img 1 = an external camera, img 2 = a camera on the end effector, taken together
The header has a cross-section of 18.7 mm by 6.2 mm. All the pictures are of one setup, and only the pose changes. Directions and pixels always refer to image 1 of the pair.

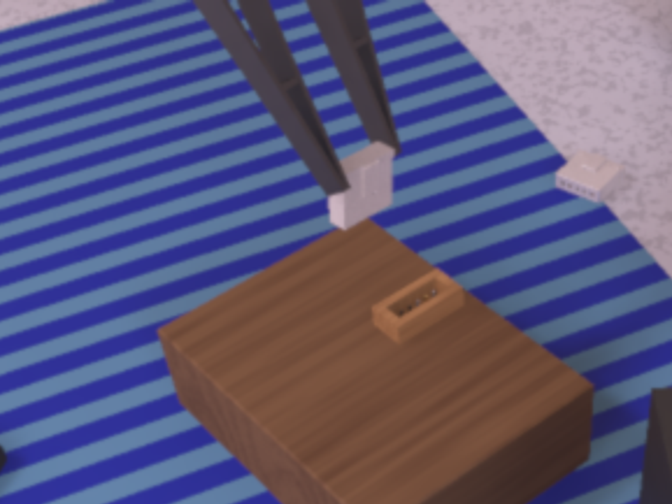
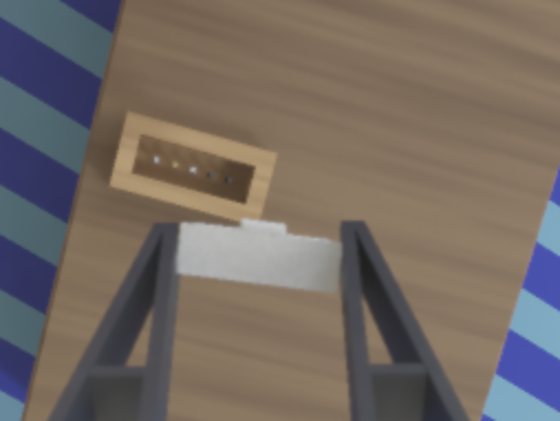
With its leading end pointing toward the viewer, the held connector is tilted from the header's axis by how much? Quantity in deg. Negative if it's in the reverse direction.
+6
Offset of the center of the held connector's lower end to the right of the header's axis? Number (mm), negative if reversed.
-13.1
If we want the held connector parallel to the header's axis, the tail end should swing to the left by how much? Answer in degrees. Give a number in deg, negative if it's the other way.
+5
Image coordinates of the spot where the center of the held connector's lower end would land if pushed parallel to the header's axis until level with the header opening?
(371, 297)
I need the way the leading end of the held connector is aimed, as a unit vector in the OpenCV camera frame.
[-0.03, 0.68, 0.73]

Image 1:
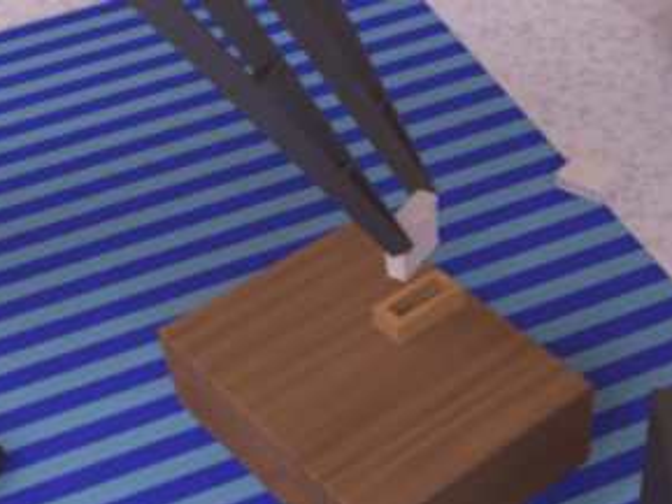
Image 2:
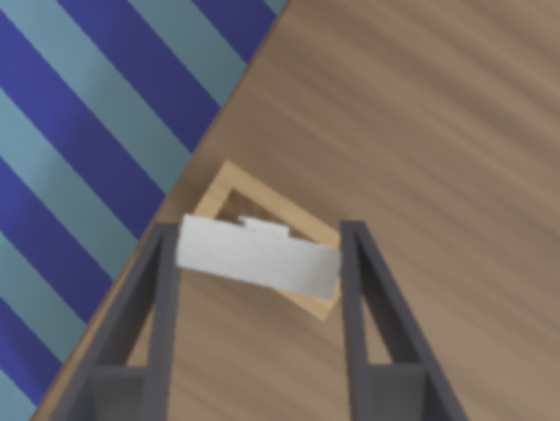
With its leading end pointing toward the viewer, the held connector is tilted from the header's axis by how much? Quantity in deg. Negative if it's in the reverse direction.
0
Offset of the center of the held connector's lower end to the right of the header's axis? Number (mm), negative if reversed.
-0.2
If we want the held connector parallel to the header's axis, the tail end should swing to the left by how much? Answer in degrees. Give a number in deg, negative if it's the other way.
0
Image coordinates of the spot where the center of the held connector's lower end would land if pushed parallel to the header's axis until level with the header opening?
(416, 291)
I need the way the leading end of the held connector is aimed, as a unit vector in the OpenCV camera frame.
[0.06, 0.60, 0.80]

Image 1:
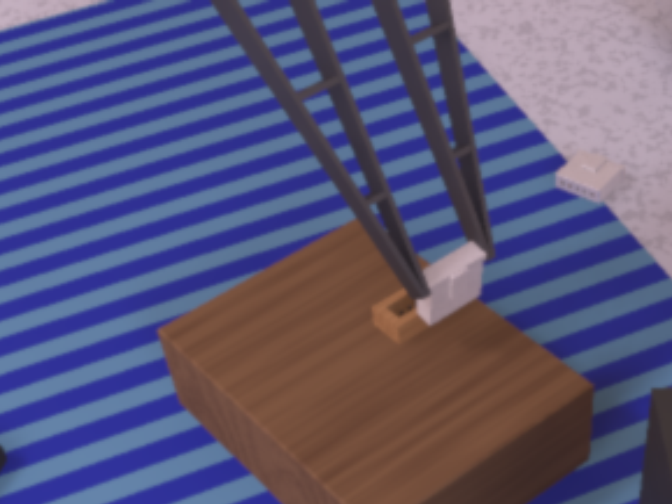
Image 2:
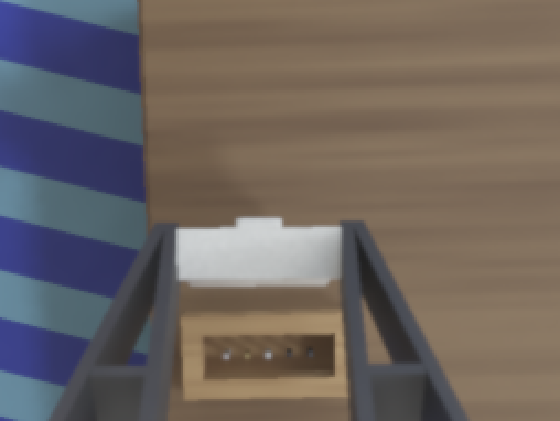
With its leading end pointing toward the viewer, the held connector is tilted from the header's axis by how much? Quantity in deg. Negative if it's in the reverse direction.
-7
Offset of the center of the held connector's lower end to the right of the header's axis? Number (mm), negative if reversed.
+8.7
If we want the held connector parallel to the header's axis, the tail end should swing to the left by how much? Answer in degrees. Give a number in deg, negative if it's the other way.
+4
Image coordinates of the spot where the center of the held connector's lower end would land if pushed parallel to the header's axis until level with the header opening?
(450, 318)
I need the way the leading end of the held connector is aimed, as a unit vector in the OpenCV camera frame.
[-0.02, 0.50, 0.87]

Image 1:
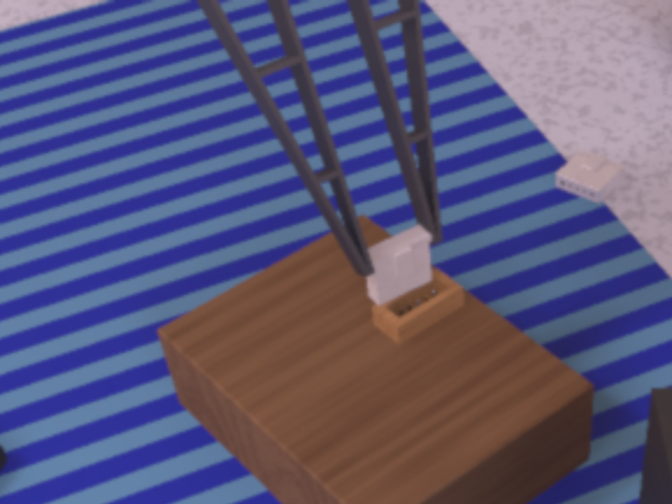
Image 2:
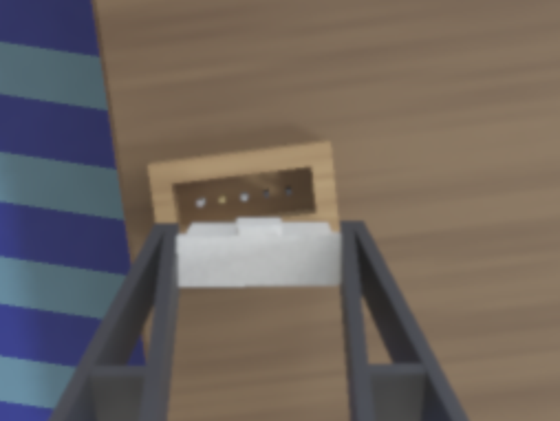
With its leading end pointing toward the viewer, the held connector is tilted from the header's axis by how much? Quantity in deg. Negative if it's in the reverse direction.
0
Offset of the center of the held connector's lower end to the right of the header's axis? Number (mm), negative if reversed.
-4.7
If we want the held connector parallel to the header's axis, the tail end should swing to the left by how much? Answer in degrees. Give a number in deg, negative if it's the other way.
0
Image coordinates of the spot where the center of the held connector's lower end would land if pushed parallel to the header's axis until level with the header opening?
(400, 289)
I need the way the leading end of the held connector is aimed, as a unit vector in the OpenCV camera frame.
[0.06, 0.60, 0.80]

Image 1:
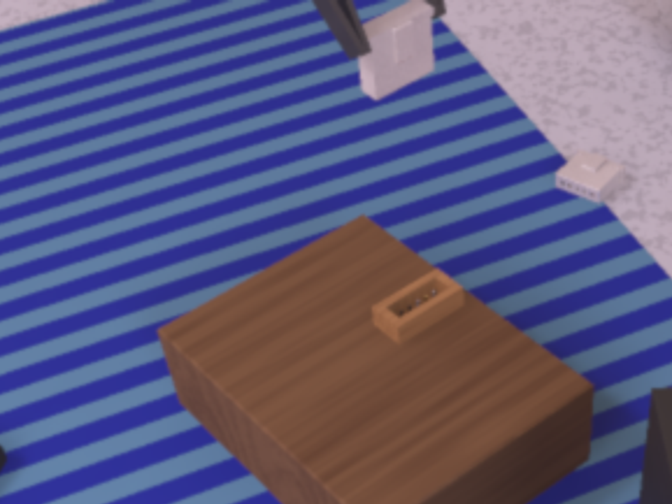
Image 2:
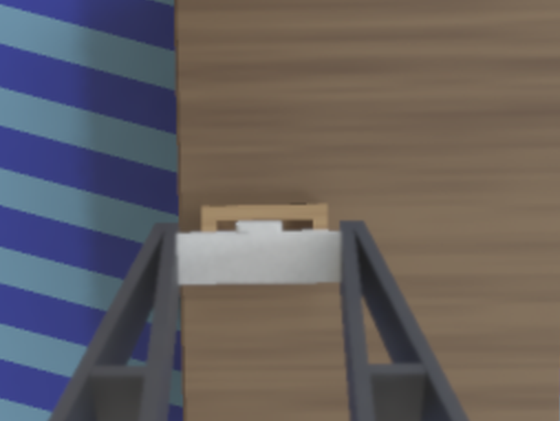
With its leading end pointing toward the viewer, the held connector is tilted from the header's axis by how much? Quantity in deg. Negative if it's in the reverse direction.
0
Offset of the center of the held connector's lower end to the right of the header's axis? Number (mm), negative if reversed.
0.0
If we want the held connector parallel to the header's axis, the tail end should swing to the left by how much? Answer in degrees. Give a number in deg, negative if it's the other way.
0
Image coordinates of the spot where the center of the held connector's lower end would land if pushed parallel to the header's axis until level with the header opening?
(417, 297)
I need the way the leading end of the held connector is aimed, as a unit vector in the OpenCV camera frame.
[0.06, 0.60, 0.80]
